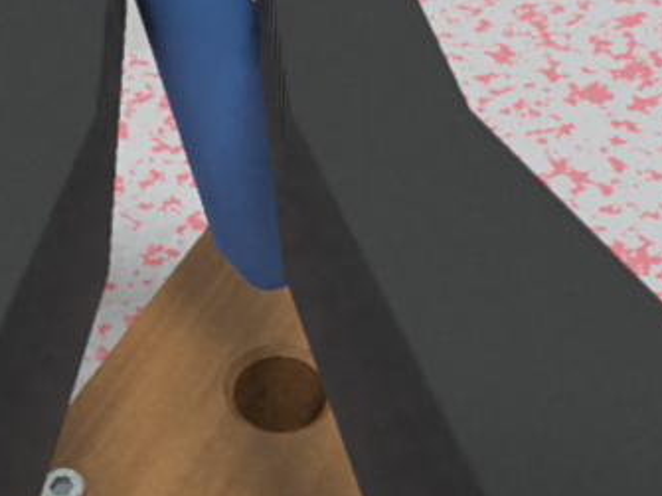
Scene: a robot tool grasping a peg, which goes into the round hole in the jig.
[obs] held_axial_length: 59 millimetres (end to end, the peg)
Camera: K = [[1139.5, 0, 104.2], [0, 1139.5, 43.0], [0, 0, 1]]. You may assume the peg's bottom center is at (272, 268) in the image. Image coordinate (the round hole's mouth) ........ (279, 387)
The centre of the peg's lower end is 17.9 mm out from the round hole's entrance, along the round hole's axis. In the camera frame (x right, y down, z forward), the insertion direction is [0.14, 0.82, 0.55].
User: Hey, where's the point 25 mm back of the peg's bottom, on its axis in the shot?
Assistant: (204, 35)

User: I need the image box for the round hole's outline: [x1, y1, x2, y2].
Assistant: [232, 350, 327, 426]

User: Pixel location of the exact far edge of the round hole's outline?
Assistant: (276, 350)

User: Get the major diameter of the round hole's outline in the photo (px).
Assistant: 95 px

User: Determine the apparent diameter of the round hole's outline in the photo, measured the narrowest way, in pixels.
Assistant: 76 px

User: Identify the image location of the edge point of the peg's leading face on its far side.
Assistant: (271, 247)

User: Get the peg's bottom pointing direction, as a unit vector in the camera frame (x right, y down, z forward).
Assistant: [0.28, 0.79, 0.54]

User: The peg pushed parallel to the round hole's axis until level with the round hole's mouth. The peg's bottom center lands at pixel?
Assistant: (283, 404)

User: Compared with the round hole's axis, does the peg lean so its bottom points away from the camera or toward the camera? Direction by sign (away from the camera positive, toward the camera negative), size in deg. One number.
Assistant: 1

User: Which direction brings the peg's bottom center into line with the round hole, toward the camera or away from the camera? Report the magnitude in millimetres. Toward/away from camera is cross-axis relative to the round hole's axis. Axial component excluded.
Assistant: Away, 2 mm

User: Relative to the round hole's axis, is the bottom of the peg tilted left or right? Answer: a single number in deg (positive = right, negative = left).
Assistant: 8

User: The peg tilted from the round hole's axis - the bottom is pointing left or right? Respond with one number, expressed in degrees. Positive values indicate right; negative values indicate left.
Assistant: 8
